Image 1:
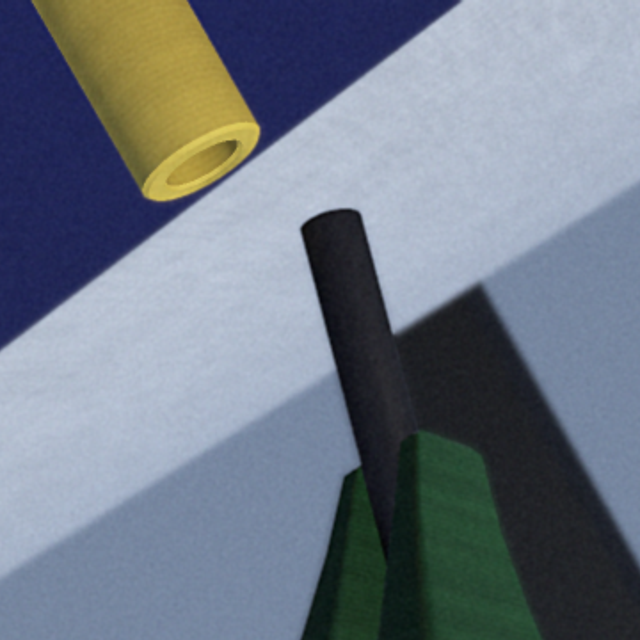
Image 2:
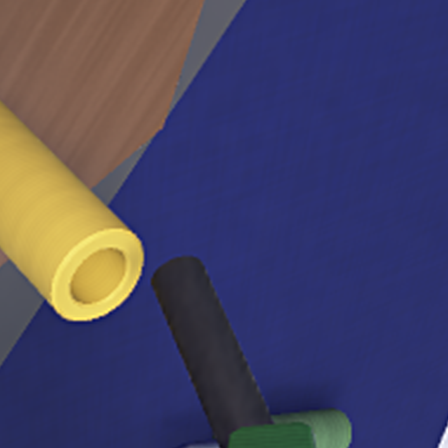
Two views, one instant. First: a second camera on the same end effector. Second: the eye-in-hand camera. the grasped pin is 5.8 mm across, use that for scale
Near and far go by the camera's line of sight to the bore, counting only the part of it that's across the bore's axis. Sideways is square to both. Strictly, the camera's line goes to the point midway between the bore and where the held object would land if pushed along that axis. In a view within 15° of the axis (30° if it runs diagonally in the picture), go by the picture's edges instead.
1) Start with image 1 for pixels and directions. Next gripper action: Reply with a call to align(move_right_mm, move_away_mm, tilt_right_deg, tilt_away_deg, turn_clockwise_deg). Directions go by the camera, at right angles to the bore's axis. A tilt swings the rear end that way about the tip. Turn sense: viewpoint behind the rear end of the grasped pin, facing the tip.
align(-7.4, -0.1, 15, 10, 0)
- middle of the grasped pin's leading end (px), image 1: x=330, y=222
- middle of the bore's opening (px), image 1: x=203, y=165
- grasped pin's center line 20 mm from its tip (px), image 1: x=386, y=434
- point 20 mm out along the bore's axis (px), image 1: x=314, y=359
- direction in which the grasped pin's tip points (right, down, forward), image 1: [-0.25, -0.96, 0.11]
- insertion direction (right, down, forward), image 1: [-0.50, -0.87, -0.04]
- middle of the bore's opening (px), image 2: x=100, y=278
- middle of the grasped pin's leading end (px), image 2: x=177, y=275
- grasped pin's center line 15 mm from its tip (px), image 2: x=229, y=394
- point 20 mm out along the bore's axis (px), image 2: x=207, y=391
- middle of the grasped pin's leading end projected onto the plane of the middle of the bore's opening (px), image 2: x=122, y=219
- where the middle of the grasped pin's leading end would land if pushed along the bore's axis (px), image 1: x=274, y=123
